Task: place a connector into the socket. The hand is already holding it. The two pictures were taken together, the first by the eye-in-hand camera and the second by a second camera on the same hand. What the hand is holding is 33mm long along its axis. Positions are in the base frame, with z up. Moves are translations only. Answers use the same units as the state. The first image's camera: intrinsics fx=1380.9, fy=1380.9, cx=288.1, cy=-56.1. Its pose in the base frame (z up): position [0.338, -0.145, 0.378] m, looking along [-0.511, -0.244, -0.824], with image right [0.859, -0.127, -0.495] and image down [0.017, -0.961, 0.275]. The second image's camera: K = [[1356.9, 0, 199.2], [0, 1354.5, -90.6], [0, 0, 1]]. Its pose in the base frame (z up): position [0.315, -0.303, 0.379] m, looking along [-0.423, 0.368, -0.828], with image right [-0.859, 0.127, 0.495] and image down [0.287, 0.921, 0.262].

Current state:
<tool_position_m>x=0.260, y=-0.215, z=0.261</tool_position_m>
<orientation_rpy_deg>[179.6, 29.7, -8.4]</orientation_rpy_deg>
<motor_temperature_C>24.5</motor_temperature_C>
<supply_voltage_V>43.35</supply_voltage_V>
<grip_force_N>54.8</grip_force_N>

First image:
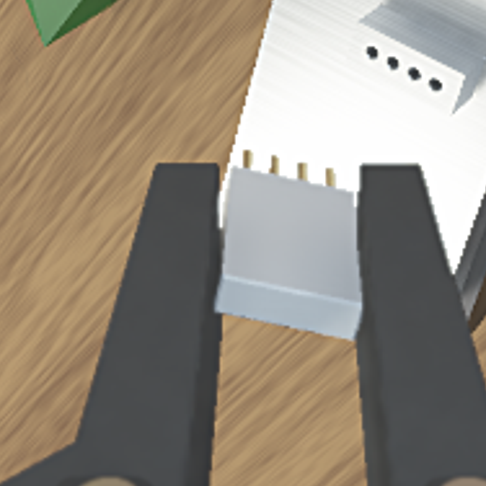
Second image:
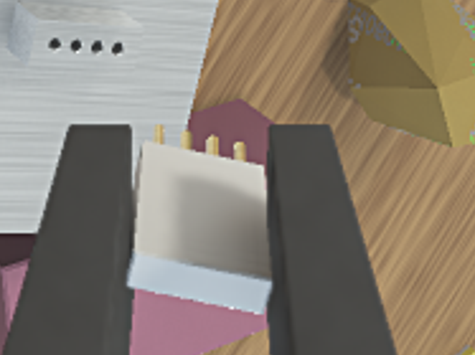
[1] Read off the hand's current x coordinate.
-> 0.260 m
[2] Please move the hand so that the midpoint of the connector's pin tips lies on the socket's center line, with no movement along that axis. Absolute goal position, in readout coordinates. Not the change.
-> x=0.260, y=-0.215, z=0.261
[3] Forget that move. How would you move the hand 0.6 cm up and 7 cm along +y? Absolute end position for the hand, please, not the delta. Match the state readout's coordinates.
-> x=0.260, y=-0.145, z=0.267
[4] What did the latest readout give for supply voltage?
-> 43.35 V
